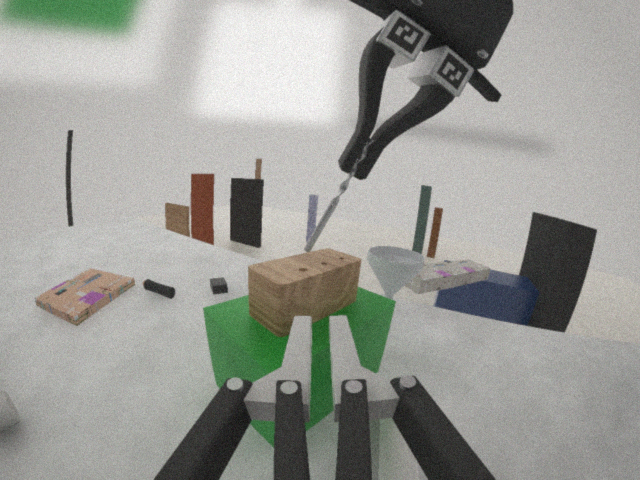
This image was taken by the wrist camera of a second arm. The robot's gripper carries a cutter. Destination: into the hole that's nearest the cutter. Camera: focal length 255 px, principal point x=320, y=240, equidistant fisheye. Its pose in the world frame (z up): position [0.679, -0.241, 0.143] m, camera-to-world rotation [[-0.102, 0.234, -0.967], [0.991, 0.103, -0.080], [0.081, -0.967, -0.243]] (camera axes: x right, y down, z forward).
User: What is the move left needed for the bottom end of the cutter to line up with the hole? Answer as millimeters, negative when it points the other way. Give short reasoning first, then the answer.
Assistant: Lower end at x=306, y=250, hole at x=303, y=269
Gap along the axis ≈ 10.7 mm
Pushed straight in, it lands at x=305, y=270
Its miss has a component of 2.0 px right
Scale that way ≈ 1.9 px/mm
Offset = 2.0 / 1.9 = 1.1 mm
=> +1.1

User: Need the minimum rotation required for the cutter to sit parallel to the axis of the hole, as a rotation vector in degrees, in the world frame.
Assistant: [24, -11, 0]

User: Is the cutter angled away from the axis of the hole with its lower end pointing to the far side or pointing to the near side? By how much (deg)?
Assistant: Far side, 15 degrees

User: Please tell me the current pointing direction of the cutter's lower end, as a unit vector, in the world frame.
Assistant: [-0.18, -0.41, -0.89]

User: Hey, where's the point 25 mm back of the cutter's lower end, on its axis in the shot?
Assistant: x=330, y=210

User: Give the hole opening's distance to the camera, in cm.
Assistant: 13.5 cm

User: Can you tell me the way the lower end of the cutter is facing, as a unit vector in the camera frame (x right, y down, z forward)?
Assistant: [-0.46, 0.78, 0.42]

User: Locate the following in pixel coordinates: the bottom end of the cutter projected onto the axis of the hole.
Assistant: x=304, y=250

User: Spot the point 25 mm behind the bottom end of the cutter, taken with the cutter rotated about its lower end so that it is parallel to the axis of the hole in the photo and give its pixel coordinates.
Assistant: x=310, y=201
